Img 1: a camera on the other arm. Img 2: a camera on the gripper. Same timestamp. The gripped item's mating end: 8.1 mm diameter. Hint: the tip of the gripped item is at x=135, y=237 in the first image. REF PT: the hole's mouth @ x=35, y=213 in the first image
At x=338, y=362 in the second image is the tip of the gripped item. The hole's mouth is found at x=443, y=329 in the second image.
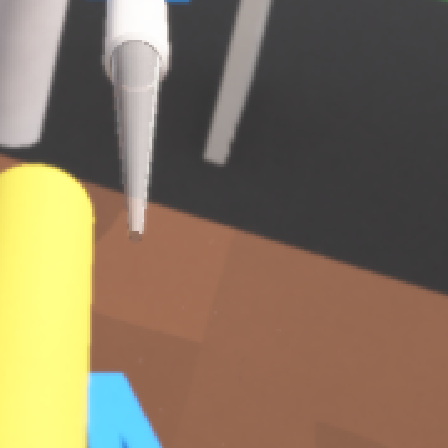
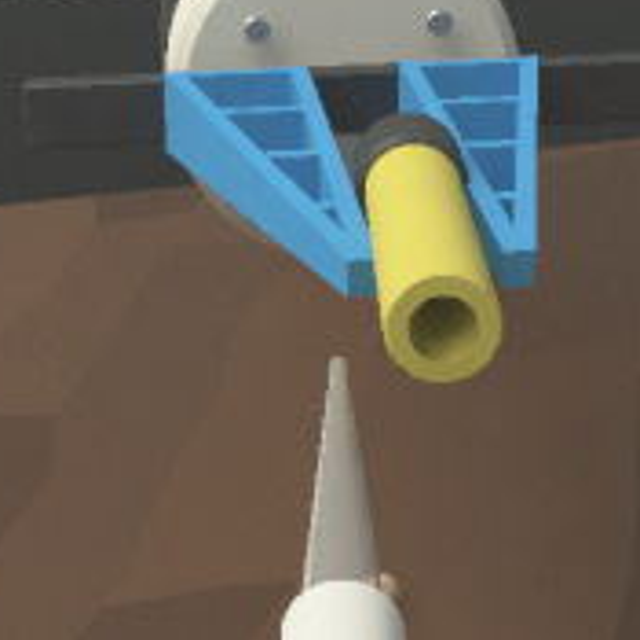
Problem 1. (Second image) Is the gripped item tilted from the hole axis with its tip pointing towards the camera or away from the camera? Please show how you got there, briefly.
Tip at x=338, y=362
50 mm back along its center line: x=342, y=599
If it were straight, that would be at x=351, y=574
The difference has a component of 23.6 px away from the camera
At about 9.89 px/mm, that's 23.6 / 9.89 = 2.4 mm
Its rear end leans asin(2.4 / 50) = 3° that way, so its tip points towards the camera
Answer: Towards
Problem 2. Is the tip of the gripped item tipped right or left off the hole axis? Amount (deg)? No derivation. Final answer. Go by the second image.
Right, 1 degree
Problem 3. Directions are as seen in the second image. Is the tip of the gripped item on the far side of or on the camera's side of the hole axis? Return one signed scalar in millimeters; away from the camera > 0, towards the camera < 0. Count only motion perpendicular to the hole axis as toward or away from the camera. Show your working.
The second image: tip at x=338, y=362, hole at x=443, y=329
The first image: tip at x=135, y=237, hole at x=35, y=213
Let g be the gap along the axis, d the offset away from the second image's camera, and s the offset to the right in the second image
s ≈ -12.8 mm
In the second image it looks 1.2 mm out along the axis: 0.37 g + 0.92 d + 0.07 s = 1.2
In the first image it looks -1.2 mm out along the axis: 0.55 g - 0.84 d + 0.03 s = -1.2
Solving: g = 1.2 mm, d = 1.8 mm
Answer: 1.8
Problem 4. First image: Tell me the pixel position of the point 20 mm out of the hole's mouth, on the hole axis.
x=44, y=133
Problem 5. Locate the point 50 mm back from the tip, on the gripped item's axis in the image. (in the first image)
x=135, y=75
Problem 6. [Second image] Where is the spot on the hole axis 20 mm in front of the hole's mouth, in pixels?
x=458, y=397
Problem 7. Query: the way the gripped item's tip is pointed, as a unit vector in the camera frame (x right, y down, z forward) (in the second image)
[-0.02, -0.31, 0.95]
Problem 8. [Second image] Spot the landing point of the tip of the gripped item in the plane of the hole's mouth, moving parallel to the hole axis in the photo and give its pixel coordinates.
x=338, y=359
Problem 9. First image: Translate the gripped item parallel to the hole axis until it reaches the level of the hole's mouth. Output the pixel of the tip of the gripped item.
x=135, y=242
